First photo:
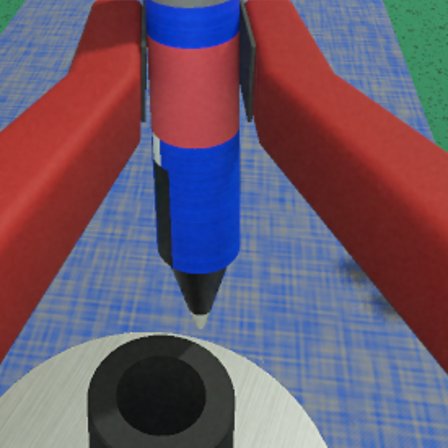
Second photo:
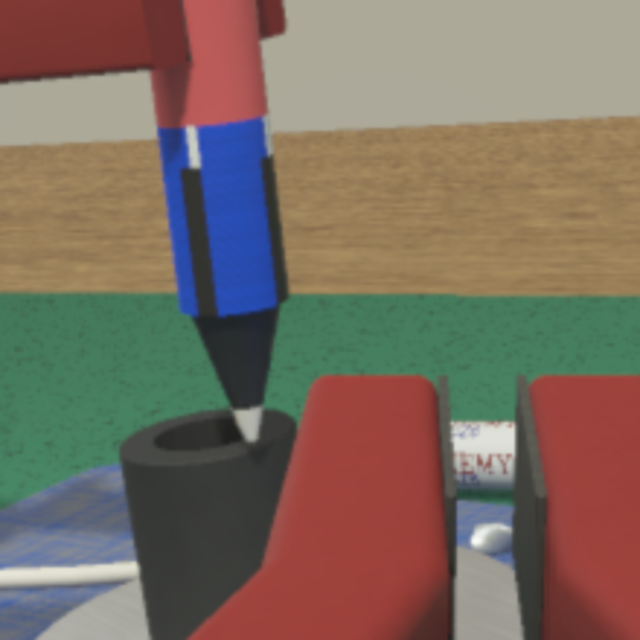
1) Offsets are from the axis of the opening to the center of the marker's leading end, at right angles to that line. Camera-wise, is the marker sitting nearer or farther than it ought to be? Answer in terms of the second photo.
nearer
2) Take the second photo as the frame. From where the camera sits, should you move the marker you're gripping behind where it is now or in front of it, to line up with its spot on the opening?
Behind
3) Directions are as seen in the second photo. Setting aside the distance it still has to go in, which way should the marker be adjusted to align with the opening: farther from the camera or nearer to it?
Farther
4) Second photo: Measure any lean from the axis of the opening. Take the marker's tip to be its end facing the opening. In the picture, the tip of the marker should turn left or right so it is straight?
right
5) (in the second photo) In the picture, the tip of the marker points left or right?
left
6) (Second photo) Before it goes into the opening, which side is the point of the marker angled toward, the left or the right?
It's angled toward the left.
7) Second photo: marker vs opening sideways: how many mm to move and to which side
6.5 mm, left
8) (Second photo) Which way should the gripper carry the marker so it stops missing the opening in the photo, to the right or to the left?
It should carry it to the left.
